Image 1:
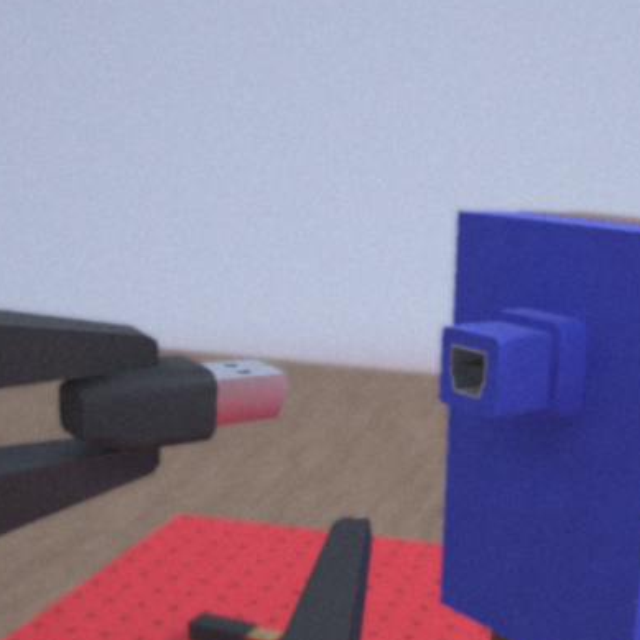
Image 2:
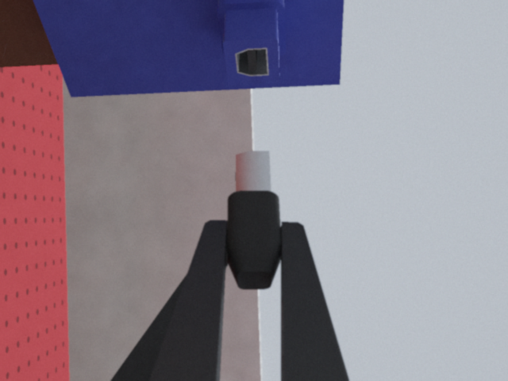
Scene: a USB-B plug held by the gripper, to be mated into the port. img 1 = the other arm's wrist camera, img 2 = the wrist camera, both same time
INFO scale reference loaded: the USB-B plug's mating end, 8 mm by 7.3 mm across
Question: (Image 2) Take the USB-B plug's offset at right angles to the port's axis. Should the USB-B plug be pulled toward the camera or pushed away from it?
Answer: pushed

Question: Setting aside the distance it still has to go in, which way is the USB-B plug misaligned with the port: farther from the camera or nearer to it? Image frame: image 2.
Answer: Nearer

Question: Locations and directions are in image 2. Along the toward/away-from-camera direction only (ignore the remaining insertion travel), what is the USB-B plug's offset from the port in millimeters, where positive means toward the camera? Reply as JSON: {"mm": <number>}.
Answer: {"mm": 2.8}

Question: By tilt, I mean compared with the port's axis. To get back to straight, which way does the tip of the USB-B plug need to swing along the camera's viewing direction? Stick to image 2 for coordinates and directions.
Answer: Away from the camera

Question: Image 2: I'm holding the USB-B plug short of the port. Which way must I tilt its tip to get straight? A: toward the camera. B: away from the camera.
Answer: B

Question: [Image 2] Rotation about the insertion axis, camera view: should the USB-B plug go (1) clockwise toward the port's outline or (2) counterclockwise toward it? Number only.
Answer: 2

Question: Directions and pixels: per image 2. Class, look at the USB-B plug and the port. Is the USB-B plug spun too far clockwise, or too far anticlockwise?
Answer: clockwise

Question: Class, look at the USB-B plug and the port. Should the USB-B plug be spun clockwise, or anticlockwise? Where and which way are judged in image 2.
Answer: anticlockwise
